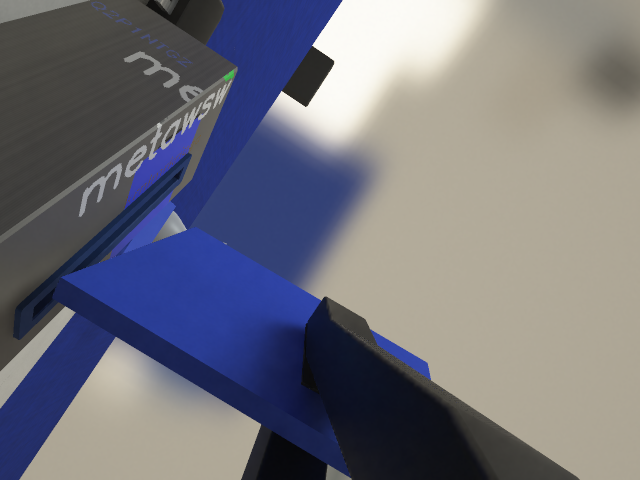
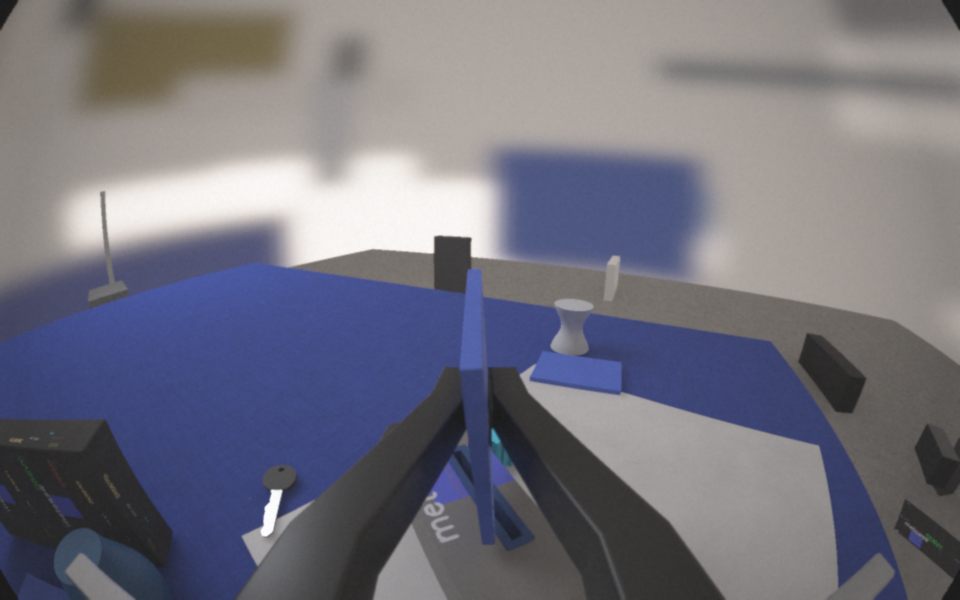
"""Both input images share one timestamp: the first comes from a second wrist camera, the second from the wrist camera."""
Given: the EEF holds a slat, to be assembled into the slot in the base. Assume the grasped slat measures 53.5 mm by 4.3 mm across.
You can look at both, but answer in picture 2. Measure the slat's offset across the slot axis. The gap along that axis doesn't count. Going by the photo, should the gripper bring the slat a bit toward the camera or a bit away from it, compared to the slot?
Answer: A bit away from the camera, 3 mm.
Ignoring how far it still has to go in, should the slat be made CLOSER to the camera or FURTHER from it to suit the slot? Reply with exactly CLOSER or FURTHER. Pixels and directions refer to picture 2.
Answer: FURTHER
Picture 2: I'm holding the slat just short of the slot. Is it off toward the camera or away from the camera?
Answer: It's off toward the camera.
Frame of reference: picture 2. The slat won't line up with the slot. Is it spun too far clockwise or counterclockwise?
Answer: It's spun 26° too far clockwise.
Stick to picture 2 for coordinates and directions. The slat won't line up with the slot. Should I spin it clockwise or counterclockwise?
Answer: Spin it 26° counterclockwise.
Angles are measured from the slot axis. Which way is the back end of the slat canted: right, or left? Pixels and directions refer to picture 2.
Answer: It's canted left.
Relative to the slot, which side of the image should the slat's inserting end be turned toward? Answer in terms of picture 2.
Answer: Left
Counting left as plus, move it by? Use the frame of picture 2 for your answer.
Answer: 1 mm
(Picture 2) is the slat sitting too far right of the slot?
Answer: yes
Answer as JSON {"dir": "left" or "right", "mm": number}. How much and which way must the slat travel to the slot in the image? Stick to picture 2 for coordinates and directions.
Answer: {"dir": "left", "mm": 1}
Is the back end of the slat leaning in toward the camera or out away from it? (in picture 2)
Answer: toward
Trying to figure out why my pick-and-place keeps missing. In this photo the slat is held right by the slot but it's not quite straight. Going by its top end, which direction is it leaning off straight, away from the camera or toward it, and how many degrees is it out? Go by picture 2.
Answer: Toward the camera, 9°
